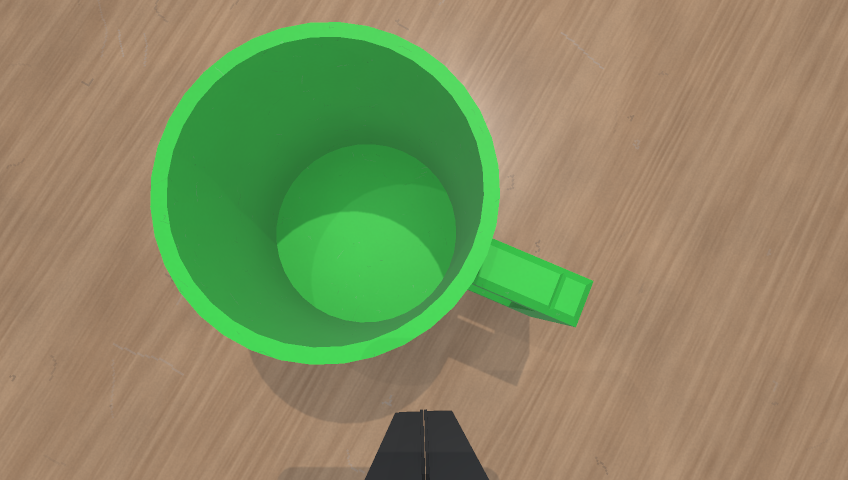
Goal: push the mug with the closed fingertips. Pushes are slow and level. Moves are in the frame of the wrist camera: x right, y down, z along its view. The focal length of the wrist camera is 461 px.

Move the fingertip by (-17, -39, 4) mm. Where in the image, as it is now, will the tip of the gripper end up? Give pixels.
(369, 286)

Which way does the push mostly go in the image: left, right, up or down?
up

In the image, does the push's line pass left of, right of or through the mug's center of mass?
Left of it

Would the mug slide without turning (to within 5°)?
No.

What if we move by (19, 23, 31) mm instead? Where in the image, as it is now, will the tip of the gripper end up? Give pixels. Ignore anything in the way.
(475, 451)
